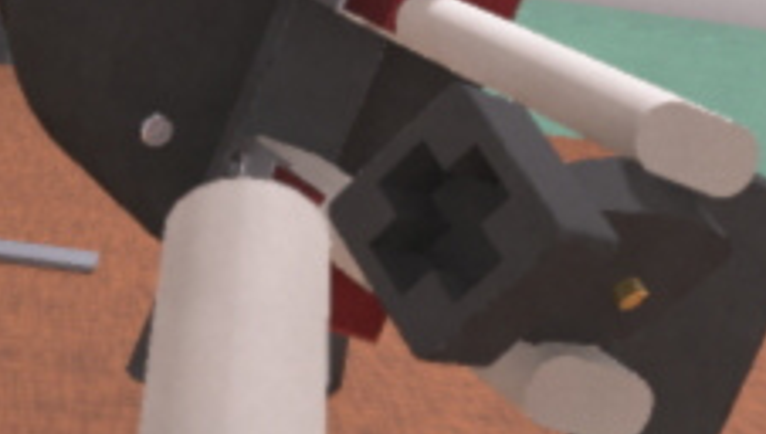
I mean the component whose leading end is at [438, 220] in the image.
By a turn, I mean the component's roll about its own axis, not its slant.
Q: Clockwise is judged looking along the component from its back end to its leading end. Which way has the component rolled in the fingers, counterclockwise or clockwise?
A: Counterclockwise

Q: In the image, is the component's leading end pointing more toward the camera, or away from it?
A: Toward
